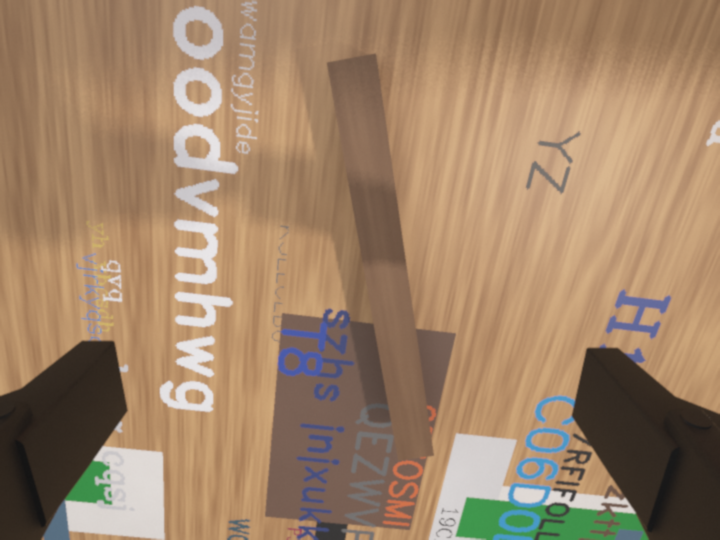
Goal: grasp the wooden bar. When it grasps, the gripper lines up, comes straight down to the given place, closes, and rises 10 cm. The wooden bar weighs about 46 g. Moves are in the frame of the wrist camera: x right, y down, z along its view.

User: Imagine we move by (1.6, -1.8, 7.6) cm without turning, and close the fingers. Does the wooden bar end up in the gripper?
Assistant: No.
